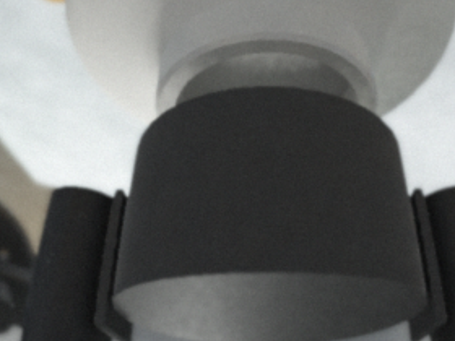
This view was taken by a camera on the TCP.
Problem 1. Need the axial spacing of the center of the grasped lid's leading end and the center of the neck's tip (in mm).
10

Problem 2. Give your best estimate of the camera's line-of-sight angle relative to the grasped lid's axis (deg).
59

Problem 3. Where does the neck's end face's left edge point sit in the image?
(160, 121)

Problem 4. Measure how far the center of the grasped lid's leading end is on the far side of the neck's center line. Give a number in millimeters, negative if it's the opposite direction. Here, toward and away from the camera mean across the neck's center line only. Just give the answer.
1

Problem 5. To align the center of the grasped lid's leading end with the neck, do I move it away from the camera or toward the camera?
toward

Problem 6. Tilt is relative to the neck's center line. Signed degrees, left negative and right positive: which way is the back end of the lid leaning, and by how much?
-2°

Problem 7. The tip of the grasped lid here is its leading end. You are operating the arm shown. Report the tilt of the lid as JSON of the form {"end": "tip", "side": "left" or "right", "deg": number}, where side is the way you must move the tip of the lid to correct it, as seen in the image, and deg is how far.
{"end": "tip", "side": "left", "deg": 2}

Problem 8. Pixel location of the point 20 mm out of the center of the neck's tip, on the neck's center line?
(271, 217)

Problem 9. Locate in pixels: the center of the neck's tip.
(267, 117)

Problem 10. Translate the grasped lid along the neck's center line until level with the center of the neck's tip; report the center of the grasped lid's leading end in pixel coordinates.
(266, 122)

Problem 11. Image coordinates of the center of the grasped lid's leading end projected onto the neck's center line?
(269, 166)
